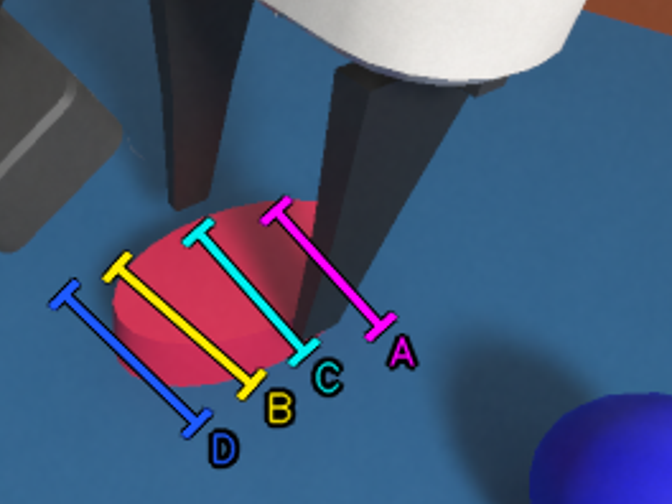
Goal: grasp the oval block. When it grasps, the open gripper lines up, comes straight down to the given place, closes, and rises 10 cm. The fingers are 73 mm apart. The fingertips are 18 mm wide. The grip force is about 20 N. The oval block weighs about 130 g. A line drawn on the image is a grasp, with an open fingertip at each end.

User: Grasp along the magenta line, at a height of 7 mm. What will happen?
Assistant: It's held firmly, and lifts cleanly.
